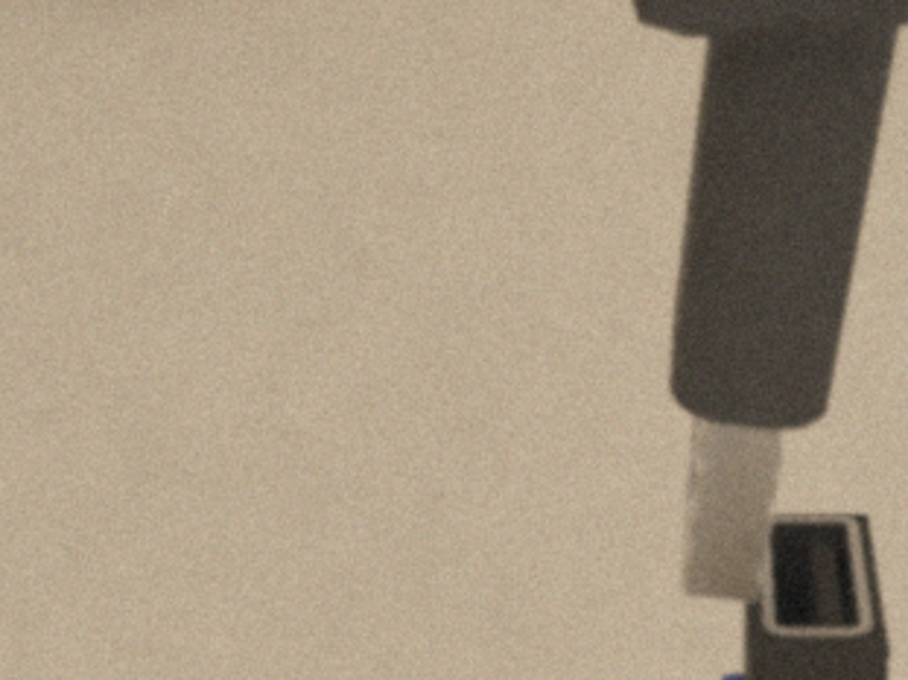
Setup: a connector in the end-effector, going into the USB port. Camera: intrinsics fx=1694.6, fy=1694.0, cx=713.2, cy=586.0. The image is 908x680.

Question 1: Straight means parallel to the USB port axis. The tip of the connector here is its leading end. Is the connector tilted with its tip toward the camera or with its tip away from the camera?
It's tilted 3° with its tip away from the camera.
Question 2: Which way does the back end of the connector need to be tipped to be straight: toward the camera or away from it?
The back end needs to be tipped away from the camera.
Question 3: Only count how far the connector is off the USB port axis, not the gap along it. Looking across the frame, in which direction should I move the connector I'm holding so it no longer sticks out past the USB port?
To the right.
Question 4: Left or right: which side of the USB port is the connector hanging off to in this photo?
left
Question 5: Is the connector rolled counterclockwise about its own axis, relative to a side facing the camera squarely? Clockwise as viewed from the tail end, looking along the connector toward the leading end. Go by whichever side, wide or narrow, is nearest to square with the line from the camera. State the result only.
yes
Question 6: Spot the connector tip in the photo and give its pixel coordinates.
(719, 543)
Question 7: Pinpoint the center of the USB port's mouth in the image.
(812, 572)
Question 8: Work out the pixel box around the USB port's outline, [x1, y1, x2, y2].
[768, 521, 862, 629]
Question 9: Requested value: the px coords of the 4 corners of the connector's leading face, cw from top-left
(683, 486), (754, 494), (758, 605), (679, 597)
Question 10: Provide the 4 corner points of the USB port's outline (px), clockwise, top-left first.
(768, 521), (847, 521), (862, 629), (774, 629)
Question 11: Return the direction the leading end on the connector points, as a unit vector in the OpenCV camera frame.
[-0.13, 0.81, 0.57]
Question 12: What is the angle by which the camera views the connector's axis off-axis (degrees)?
57
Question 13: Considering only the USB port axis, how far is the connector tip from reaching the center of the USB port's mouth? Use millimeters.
2 mm
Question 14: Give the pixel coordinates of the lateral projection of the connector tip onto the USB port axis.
(813, 541)
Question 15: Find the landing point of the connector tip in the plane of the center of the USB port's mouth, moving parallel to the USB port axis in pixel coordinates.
(719, 574)
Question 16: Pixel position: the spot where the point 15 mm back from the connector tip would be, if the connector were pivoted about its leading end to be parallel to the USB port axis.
(719, 309)
